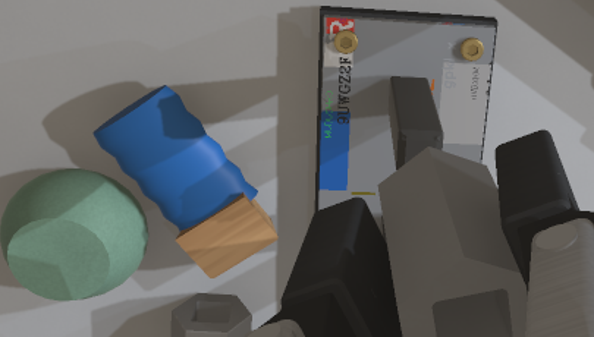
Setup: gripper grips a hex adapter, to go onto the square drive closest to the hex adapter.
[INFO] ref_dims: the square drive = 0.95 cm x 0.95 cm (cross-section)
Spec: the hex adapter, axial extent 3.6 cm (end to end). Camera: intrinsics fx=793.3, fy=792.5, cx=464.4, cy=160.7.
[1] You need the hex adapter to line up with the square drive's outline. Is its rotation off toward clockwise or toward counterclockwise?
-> It's off toward counterclockwise.

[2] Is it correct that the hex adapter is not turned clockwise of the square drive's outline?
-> Yes

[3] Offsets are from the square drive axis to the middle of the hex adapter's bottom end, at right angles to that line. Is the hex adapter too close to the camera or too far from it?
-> Too close

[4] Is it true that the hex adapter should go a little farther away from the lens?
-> Yes

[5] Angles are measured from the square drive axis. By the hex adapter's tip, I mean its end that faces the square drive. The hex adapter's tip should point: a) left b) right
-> b

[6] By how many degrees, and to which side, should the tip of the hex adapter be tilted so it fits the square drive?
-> 2° to the right

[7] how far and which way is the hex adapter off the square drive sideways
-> 1.1 mm right
